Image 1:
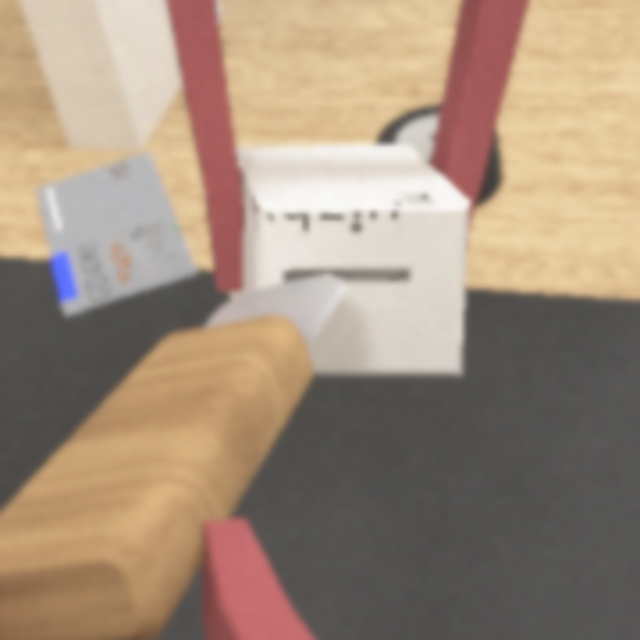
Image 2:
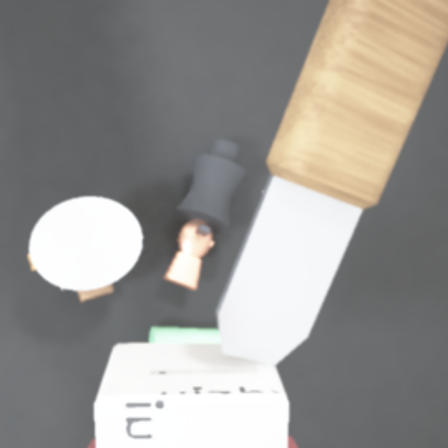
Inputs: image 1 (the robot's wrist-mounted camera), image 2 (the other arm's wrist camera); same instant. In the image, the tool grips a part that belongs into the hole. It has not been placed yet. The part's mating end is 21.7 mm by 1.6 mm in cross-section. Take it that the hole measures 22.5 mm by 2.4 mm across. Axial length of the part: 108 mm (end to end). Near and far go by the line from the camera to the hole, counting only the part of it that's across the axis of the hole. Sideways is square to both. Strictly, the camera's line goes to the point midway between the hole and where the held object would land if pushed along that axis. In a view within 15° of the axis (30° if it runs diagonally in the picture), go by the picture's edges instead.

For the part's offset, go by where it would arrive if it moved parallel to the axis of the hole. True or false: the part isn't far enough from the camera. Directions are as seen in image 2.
False

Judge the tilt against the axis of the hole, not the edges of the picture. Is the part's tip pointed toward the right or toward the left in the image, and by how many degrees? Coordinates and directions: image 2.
Toward the left, 21°

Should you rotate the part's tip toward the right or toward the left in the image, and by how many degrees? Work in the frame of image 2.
Toward the right, 21°

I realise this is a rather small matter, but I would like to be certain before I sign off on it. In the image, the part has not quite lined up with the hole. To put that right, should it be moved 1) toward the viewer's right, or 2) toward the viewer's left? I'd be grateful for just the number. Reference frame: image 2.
2

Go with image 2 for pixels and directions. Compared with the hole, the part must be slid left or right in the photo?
Left

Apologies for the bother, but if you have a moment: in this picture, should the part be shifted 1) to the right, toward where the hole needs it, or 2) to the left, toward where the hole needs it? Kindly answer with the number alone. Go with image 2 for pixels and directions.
2

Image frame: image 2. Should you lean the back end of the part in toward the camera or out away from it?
toward

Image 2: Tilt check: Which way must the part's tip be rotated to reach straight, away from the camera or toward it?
The tip must be rotated 2° away from the camera.

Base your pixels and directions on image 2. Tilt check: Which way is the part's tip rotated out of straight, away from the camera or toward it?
The tip is rotated 2° toward the camera.
